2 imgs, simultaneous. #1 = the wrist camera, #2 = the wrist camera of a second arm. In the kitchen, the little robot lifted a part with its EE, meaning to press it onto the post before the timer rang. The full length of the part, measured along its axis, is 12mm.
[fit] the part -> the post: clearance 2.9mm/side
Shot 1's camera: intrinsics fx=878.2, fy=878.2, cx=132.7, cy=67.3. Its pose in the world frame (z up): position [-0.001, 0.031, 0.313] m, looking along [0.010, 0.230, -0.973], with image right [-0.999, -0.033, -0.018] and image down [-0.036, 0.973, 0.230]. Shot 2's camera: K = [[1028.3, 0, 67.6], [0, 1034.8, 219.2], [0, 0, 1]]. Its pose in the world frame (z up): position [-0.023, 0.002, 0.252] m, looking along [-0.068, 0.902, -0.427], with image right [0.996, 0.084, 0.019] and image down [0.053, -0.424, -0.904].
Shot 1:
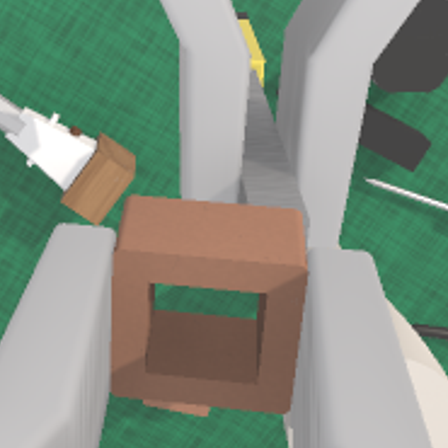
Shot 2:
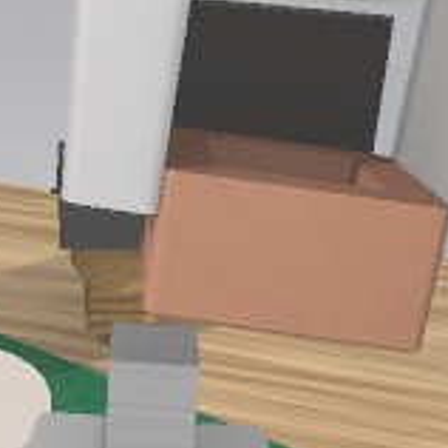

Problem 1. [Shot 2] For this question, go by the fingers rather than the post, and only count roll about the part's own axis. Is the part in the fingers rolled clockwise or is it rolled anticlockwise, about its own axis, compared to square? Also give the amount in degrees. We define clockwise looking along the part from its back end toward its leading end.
0°
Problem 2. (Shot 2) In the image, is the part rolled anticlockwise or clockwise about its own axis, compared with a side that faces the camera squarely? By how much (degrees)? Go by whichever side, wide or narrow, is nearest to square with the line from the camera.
9° anticlockwise
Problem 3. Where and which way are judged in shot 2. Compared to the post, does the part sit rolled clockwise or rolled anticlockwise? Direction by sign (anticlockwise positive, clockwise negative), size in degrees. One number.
0
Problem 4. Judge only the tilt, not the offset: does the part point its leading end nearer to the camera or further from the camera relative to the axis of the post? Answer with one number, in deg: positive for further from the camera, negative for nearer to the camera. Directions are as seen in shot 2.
-6
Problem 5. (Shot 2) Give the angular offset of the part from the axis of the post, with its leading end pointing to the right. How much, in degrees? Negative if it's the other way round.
-5
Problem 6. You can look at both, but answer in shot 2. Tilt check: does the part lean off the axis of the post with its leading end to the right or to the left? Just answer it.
left
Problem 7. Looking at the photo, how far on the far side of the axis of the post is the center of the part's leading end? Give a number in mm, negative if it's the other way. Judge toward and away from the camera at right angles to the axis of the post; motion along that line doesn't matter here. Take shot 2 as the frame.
2.5
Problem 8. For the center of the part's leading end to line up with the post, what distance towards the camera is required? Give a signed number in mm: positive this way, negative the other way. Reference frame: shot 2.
2.5
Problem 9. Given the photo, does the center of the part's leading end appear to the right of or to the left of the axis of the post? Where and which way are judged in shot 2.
right
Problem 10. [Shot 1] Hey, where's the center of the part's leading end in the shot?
(208, 272)
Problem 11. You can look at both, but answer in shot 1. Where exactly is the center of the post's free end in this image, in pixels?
(278, 244)
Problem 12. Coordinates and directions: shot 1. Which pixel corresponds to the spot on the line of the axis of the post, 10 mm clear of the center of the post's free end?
(289, 285)
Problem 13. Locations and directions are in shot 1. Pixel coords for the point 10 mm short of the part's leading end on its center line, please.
(204, 324)
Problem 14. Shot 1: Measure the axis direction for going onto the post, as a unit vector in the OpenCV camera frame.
[0.01, -0.32, 0.95]
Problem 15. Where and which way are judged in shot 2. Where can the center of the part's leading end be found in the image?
(265, 291)
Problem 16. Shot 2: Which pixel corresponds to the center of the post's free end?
(154, 343)
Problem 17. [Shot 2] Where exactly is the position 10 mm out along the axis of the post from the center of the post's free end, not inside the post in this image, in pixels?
(159, 238)
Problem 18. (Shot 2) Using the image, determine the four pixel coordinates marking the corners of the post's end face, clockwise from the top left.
(112, 322), (196, 326), (199, 366), (108, 361)
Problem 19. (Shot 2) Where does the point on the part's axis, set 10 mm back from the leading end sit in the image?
(286, 182)
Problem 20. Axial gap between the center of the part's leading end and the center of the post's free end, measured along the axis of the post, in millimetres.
4.8 mm
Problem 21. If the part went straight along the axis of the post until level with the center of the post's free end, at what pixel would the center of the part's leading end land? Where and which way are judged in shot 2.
(261, 340)
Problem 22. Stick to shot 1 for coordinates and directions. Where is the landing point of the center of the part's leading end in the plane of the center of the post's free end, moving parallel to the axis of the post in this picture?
(205, 253)
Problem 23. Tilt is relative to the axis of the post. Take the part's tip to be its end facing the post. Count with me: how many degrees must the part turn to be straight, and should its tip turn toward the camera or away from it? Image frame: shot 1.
4 degrees, away from the camera.
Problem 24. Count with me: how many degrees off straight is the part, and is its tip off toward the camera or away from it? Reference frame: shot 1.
4 degrees, toward the camera.
